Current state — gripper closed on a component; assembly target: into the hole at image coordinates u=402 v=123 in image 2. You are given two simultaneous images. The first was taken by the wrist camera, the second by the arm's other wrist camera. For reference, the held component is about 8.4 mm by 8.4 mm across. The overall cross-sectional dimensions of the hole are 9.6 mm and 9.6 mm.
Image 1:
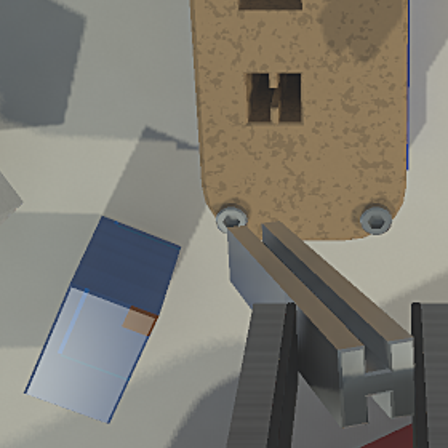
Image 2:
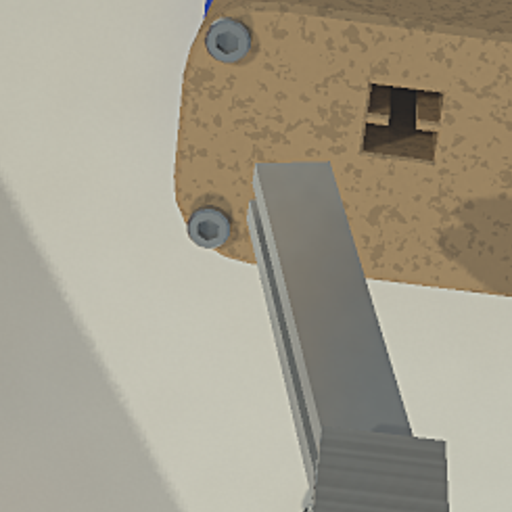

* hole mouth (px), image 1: (273, 99)
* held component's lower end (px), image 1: (254, 250)
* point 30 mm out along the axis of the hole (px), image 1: (255, 180)
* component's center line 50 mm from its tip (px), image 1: (350, 352)
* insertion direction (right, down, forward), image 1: [0.00, -0.35, 0.94]
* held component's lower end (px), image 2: (287, 188)
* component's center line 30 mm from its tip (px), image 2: (343, 398)
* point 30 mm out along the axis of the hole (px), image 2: (402, 215)
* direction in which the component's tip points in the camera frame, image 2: [-0.24, -0.66, 0.71]
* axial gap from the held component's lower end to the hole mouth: 28.4 mm
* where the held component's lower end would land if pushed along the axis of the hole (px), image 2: (303, 104)
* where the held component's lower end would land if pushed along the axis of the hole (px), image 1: (271, 165)
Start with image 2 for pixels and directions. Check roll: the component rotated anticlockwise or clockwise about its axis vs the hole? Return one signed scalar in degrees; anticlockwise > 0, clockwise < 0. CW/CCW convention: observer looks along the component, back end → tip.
0
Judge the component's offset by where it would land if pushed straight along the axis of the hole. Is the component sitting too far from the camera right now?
No
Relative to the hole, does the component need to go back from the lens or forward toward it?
Back from the lens, 1.2 mm.
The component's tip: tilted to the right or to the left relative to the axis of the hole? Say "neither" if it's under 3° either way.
left
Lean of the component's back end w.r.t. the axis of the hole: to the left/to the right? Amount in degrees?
right, 16°
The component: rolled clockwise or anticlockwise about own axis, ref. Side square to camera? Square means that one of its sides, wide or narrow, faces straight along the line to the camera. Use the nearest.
clockwise
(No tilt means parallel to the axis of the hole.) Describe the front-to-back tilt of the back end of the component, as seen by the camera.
Leaning away from the camera
